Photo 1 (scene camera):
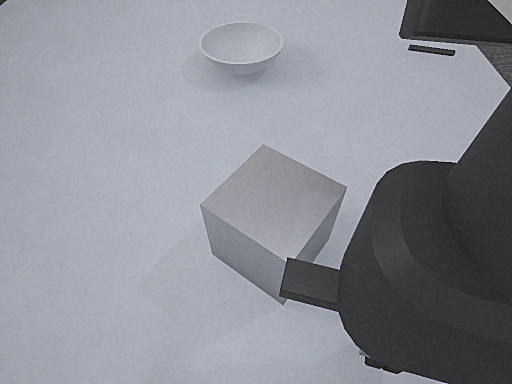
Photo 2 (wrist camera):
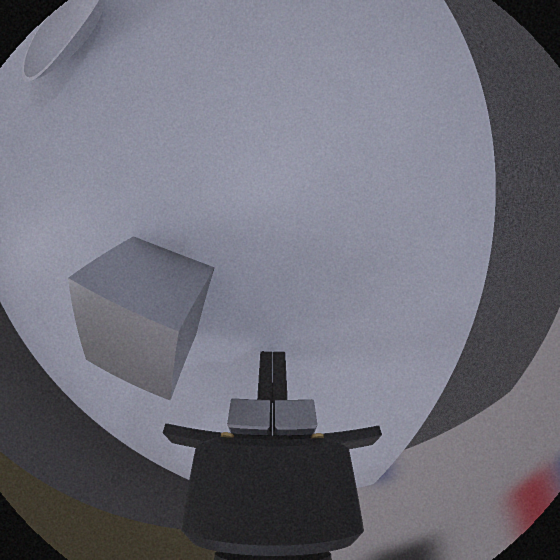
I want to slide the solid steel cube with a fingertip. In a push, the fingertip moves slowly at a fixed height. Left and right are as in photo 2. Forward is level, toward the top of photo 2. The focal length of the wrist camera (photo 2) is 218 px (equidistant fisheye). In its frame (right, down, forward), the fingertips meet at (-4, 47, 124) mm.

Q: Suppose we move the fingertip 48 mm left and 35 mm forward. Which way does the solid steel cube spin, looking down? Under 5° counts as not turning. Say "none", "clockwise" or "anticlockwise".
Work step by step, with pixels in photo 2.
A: The push goes from (272, 358) to (181, 310).
In photo 2, it goes mostly left.
The center of mass is at (144, 314). Projected to the push's height, it's at (159, 295).
The push's line passes through the center of mass.
Pushing left, through the center of mass, slides it with almost no turn.
Answer: none

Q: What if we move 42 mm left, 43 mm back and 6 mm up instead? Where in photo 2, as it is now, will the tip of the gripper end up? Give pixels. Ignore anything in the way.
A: (216, 400)
